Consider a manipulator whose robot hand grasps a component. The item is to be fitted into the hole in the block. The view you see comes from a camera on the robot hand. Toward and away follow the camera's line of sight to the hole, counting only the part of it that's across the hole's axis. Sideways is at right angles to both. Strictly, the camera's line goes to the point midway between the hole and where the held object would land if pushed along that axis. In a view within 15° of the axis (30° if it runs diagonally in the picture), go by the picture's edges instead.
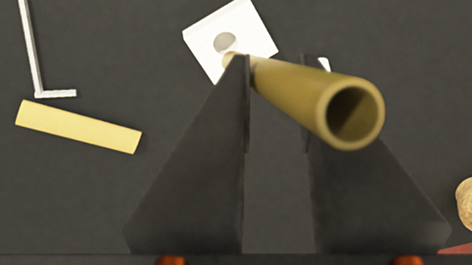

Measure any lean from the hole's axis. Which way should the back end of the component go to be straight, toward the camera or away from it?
Away from the camera, by 16.1°.
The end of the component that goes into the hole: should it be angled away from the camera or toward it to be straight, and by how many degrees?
Toward the camera, 16.1°
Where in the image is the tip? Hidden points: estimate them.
[232, 62]
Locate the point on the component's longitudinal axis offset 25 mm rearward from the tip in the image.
[241, 66]
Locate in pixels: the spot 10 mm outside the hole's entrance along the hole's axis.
[228, 49]
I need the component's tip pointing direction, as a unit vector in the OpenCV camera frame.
[-0.20, -0.09, 0.98]
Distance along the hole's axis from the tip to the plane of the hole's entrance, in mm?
26.0 mm
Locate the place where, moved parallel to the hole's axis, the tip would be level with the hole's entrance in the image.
[224, 44]
